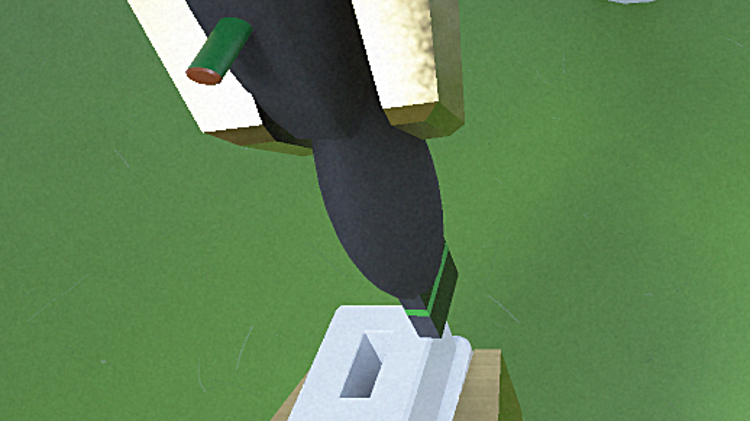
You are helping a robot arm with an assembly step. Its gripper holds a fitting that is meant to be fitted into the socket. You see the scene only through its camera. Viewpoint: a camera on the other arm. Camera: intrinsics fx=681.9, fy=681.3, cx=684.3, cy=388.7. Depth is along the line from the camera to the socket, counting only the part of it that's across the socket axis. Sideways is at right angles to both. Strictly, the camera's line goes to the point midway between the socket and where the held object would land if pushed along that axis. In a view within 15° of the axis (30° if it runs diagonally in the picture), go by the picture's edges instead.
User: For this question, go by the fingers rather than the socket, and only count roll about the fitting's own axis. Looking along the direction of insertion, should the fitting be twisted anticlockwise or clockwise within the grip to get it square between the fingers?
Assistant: anticlockwise
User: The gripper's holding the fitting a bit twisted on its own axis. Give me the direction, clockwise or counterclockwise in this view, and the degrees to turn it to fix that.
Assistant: Counterclockwise, 15.5°
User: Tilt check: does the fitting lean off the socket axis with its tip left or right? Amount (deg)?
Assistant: 2.8 degrees right
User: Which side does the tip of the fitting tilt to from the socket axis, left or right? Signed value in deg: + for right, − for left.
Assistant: 2.8
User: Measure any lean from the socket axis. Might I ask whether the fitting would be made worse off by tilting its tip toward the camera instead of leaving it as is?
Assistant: No
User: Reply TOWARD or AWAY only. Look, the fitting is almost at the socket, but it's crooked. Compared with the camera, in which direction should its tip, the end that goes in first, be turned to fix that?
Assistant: TOWARD
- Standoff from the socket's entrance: 7.6 mm
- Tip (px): (440, 306)
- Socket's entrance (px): (366, 362)
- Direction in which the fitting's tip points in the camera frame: [-0.02, 0.52, 0.86]
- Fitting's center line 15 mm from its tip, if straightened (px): (383, 161)
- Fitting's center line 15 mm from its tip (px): (380, 178)
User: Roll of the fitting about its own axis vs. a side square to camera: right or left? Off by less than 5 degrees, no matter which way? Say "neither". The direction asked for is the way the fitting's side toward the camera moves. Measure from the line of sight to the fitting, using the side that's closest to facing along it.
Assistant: Left
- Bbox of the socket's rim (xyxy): [338, 331, 393, 397]
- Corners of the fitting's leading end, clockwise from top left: (438, 274), (459, 274), (441, 340), (420, 339)
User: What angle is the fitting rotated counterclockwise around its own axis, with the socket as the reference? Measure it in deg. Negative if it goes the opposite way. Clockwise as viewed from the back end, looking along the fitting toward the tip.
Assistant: -1.7
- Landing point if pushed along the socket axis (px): (461, 360)
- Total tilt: 7.1 degrees
